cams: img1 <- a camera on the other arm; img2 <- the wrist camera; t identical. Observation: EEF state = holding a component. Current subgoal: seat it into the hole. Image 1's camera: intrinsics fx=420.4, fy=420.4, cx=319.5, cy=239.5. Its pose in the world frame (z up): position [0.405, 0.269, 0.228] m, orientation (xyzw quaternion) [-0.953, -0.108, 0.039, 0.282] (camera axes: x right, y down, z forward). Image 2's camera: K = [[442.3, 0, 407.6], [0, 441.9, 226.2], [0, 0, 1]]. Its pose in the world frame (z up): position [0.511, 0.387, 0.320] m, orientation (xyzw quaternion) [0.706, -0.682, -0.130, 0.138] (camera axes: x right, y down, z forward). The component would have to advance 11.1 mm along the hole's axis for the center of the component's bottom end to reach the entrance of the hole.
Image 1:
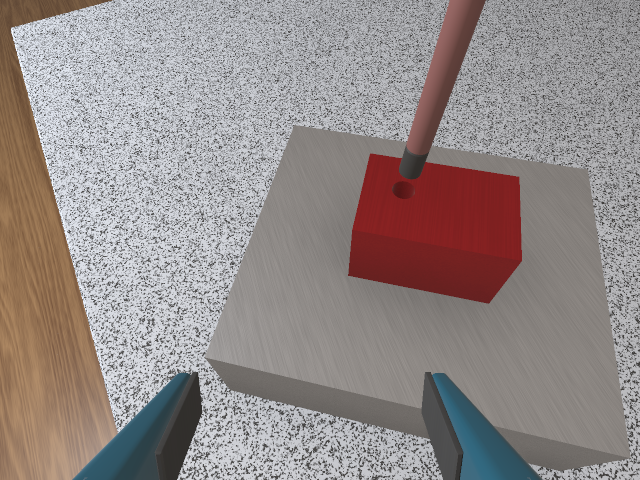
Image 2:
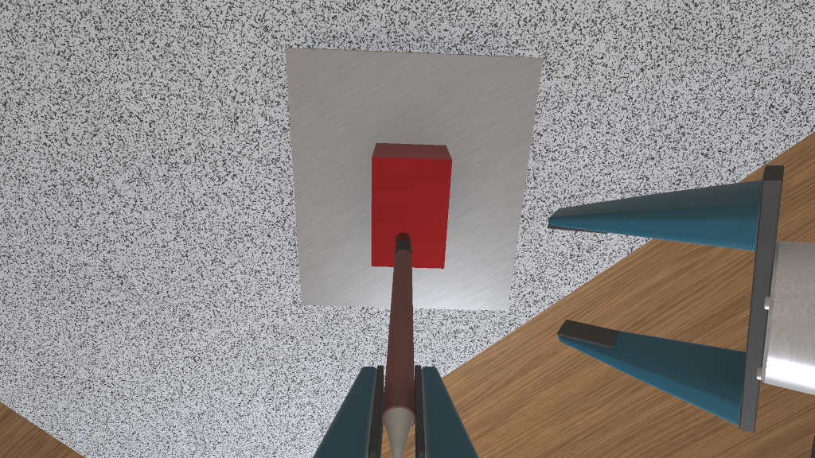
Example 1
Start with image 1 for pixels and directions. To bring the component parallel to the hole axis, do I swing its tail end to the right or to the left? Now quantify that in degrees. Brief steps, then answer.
Leading end at (409, 172)
50 mm back along its center line: (448, 56)
If it were straight, that would be at (437, 55)
The difference has a component of 10.8 px to the right
At about 3.51 px/mm, that's 10.8 / 3.51 = 3.1 mm
Its tail end leans asin(3.1 / 50) = 4° that way, so its leading end points to the left
So: 4 deg left
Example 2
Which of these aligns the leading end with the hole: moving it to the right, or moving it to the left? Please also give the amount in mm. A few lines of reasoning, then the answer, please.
Leading end at (409, 172), hole at (403, 189)
Gap along the axis ≈ 11.1 mm
Pushed straight in, it lands at (405, 190)
Its miss has a component of 1.6 px to the right
Scale that way ≈ 2.46 px/mm
Offset = 1.6 / 2.46 = 0.7 mm
So: 0.7 mm left
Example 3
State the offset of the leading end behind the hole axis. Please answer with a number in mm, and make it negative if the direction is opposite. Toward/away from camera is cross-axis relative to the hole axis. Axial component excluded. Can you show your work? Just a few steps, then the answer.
Image 1: leading end at (409, 172), hole at (403, 189)
Image 2: leading end at (403, 247), hole at (402, 240)
Let g be the gap along the axis, d the offset away from image 1's camera, and s the offset to the right in image 1
s ≈ 0.6 mm
In image 1 it looks 7.1 mm out along the axis: 0.65 g + 0.76 d = 7.1
In image 2 it looks 0.3 mm across the axis (right is positive): -1.0 d + 0.07 s = 0.3
Solving: g = 11.2 mm, d = -0.3 mm
So: -0.3
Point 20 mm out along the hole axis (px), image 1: (411, 155)
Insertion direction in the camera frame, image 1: [0.01, 0.54, 0.84]
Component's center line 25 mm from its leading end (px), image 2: (402, 266)
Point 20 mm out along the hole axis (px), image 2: (402, 255)
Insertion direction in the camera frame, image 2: [0.00, -0.37, 0.93]
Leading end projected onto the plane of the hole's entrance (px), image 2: (403, 239)
